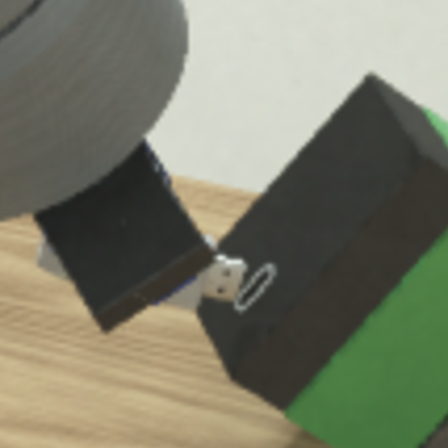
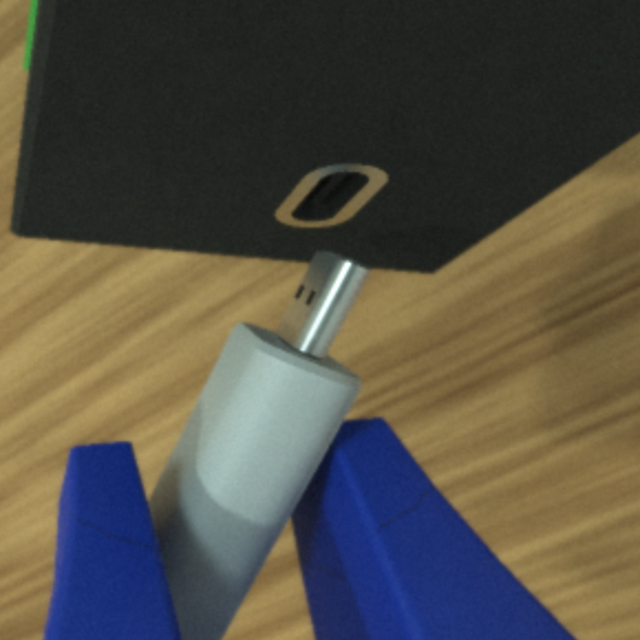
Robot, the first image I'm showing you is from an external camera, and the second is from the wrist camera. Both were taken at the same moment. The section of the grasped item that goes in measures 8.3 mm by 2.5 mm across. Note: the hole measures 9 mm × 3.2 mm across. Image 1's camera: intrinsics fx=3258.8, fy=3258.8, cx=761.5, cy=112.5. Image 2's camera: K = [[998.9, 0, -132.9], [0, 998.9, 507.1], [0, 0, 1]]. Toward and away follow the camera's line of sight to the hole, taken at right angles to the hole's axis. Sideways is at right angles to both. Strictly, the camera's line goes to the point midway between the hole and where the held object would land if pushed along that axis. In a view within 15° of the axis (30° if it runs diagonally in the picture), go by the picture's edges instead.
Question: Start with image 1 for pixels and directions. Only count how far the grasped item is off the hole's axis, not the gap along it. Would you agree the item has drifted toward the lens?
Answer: Yes

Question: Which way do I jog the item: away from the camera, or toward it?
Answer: away
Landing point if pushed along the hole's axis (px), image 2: (349, 201)
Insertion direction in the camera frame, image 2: [0.12, -0.99, 0.08]
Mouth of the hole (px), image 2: (328, 197)
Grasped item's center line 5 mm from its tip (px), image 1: (215, 277)

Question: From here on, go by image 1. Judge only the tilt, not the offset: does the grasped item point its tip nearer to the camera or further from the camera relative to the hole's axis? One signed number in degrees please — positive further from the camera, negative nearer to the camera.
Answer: -22

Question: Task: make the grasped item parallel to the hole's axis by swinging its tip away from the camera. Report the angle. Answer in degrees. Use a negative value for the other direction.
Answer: +22
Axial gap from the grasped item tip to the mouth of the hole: 4.2 mm
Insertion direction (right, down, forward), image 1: [0.63, 0.49, 0.60]
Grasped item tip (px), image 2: (344, 257)
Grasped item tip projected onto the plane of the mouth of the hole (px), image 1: (256, 293)
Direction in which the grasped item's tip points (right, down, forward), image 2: [0.33, -0.87, -0.36]
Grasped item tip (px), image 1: (240, 283)
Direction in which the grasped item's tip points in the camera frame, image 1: [0.93, 0.25, 0.28]

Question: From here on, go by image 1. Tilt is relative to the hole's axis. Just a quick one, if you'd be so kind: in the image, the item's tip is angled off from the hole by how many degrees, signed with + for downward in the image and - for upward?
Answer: -19°

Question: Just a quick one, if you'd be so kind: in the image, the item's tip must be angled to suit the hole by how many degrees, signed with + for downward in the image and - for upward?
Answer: +19°
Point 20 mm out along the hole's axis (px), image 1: (178, 239)
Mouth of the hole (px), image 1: (254, 287)
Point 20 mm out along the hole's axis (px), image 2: (303, 471)
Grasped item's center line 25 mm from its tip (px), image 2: (189, 555)

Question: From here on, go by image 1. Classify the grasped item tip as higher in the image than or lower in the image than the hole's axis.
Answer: Lower
